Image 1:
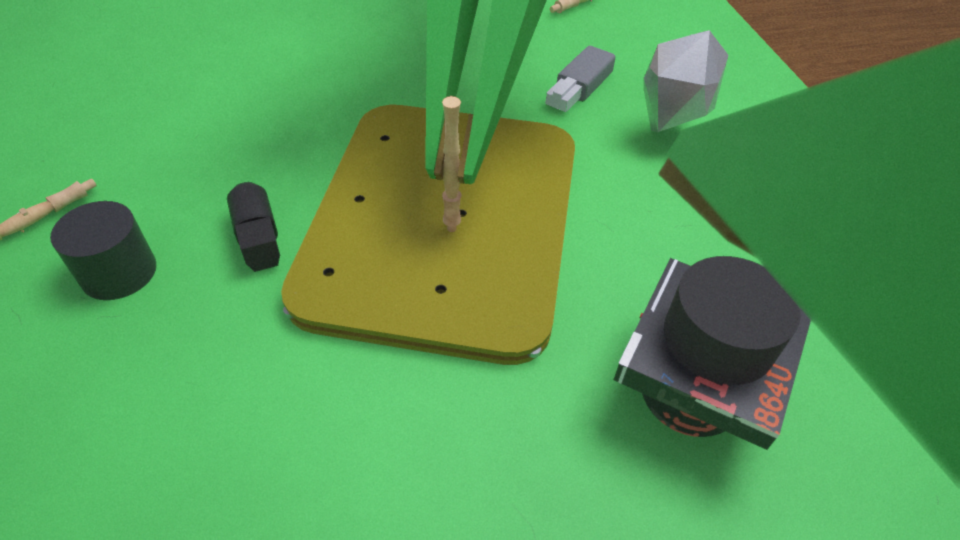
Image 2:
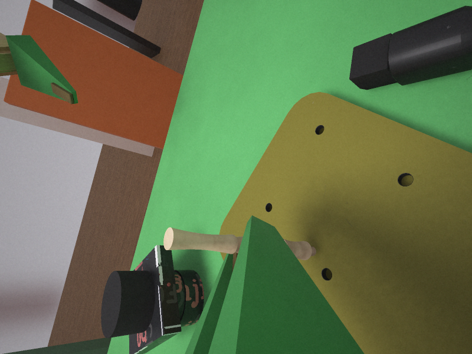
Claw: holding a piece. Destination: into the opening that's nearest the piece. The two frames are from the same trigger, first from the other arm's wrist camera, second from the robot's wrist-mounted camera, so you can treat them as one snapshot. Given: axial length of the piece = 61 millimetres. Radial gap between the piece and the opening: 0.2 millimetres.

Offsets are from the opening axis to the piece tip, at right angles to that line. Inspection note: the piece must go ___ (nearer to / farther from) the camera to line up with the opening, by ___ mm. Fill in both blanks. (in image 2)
Nearer to, 5.2 mm
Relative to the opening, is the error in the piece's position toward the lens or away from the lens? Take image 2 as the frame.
Away from the lens
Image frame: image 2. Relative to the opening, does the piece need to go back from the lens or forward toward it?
Forward toward the lens, 5.2 mm.
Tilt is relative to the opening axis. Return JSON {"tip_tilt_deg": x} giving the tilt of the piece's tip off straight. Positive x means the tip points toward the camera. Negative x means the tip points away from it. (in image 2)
{"tip_tilt_deg": 2}
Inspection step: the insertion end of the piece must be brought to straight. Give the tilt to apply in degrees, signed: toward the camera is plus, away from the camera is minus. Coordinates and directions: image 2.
-2°
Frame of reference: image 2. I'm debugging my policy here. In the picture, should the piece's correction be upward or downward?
Downward
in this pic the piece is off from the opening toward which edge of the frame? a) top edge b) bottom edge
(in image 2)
a
